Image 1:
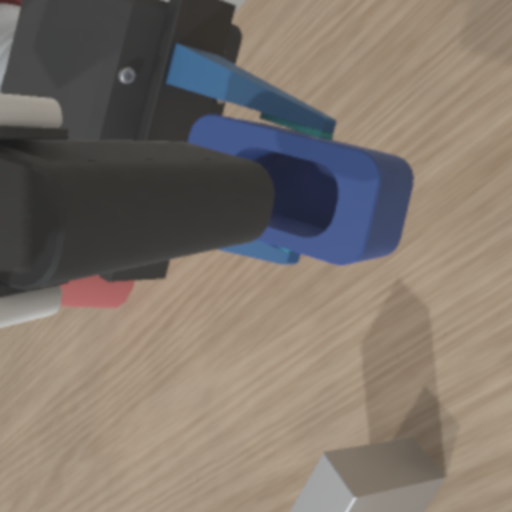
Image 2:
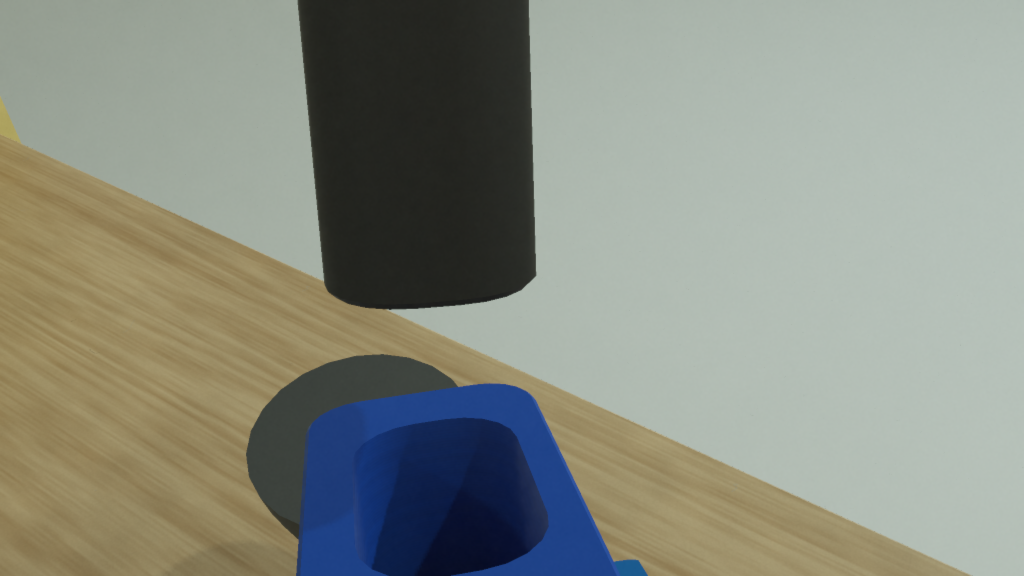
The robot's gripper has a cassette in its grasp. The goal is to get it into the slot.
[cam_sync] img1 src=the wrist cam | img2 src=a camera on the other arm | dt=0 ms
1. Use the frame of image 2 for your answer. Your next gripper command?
Swing the cassette's back end 3.0° left, pivoting on its tip. Move the cassette 0.9 mm left and 2.6 mm farther from the camera. Then guide it straight in.
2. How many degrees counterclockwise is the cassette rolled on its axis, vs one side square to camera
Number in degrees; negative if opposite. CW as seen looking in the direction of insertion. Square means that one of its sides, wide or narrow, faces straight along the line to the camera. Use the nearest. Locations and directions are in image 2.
+3.2
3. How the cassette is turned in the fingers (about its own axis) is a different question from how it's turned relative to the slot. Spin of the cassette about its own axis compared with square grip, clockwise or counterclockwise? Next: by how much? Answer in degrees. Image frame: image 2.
clockwise, 13.6°
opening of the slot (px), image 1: [279, 191]
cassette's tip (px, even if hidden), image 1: [212, 191]
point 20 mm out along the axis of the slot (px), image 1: [238, 191]
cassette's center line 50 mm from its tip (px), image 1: [38, 206]
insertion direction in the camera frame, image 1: [0.38, 0.05, 0.92]
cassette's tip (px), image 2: [424, 258]
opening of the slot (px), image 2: [443, 486]
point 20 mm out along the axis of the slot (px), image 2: [422, 315]
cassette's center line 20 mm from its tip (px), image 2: [411, 50]
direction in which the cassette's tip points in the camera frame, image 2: [0.03, 0.96, 0.29]
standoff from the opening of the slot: 26.7 mm
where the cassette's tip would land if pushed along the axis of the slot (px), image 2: [452, 497]
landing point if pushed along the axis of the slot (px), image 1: [270, 191]
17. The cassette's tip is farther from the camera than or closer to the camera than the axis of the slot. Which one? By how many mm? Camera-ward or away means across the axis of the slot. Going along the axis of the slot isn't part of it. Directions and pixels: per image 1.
farther, 2.7 mm
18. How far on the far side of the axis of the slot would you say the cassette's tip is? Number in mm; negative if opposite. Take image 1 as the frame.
+2.7
